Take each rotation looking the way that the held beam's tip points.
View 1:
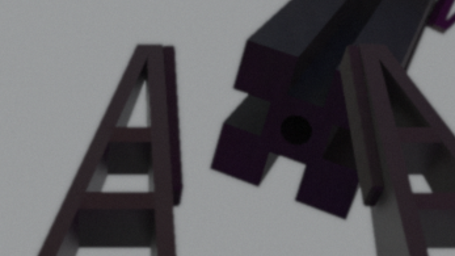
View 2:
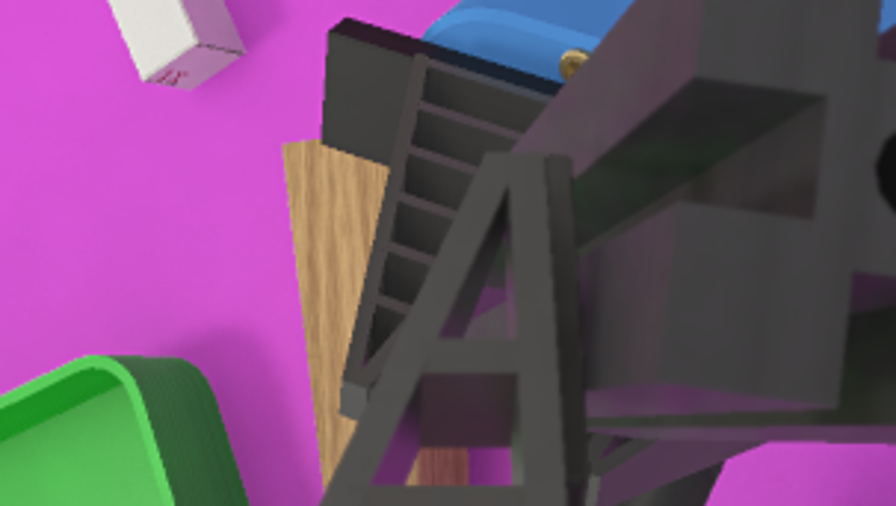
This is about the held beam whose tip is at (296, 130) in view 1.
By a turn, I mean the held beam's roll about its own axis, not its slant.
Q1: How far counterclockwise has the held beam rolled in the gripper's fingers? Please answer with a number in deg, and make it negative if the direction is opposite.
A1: -7.8
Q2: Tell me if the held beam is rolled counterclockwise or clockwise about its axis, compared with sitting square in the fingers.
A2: Clockwise
